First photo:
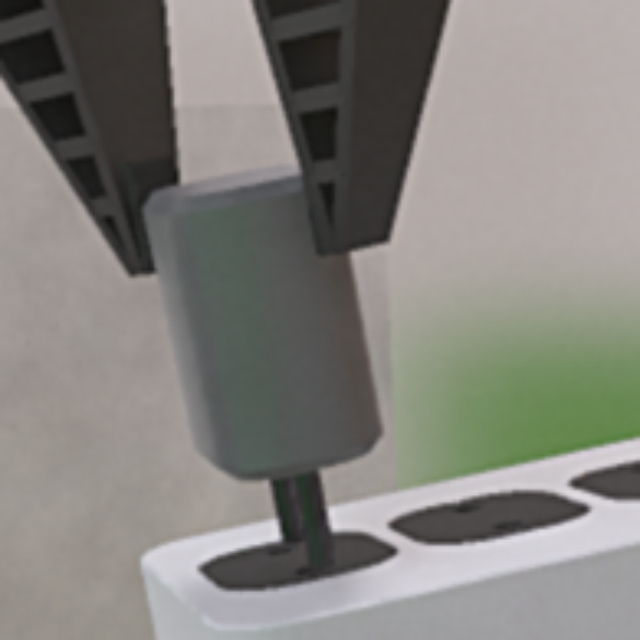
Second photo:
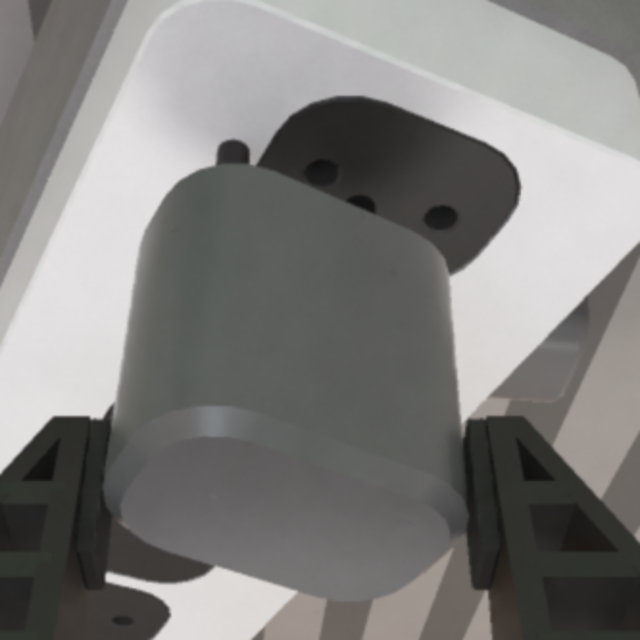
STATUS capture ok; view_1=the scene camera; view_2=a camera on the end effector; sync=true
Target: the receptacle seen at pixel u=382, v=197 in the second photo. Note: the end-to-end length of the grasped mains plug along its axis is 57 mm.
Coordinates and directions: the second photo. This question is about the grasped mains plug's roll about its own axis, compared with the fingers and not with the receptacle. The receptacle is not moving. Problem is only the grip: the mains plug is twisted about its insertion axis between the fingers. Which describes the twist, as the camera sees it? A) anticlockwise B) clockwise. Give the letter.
B
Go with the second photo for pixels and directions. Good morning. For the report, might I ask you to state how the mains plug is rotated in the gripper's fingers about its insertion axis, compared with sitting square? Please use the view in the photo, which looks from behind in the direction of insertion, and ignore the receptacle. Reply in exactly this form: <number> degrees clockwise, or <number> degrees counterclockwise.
28 degrees clockwise
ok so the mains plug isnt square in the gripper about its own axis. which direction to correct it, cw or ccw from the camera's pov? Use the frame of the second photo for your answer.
ccw
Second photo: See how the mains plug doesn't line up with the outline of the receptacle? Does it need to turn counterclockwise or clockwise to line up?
counterclockwise
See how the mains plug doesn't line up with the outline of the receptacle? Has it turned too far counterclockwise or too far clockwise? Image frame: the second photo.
clockwise
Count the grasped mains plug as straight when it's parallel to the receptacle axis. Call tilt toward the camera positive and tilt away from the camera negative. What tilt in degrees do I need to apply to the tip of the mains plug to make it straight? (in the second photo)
+3°
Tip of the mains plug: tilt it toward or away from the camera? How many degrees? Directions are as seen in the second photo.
Toward, 3°
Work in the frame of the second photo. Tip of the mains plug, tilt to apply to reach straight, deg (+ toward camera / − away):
3°
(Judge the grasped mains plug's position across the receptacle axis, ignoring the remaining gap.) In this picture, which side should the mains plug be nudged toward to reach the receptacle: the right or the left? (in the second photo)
It should be nudged toward the right.
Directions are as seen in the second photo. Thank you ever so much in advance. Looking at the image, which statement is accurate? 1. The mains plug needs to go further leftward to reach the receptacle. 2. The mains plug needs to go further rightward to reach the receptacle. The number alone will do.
2
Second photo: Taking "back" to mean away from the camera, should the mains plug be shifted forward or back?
back
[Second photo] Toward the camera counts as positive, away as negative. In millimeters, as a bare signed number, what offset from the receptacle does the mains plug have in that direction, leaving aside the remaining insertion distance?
7.3
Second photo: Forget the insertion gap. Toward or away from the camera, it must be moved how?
Away from the camera
